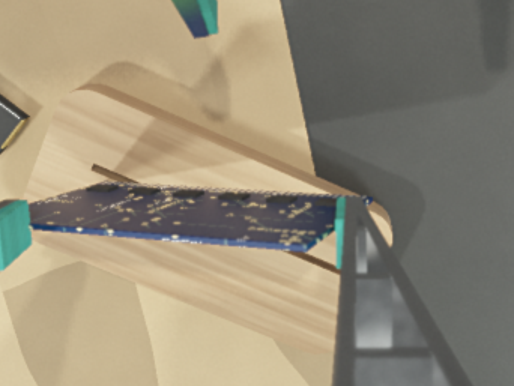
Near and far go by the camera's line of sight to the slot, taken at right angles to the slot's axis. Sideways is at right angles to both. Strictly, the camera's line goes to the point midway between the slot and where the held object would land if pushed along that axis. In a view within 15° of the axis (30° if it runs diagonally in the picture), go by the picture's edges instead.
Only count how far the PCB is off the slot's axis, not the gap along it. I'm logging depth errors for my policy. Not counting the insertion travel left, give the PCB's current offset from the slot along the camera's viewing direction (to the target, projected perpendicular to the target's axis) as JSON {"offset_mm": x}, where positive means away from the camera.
{"offset_mm": -15.4}

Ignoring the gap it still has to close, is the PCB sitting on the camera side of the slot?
Yes

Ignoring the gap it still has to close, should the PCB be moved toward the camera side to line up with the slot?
No

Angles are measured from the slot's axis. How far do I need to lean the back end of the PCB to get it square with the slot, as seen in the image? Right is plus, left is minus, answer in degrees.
18°

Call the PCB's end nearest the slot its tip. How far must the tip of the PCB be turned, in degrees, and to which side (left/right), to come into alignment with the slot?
18 degrees, left

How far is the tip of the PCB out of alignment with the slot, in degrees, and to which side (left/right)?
18 degrees, right

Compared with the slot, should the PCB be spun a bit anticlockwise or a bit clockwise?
clockwise
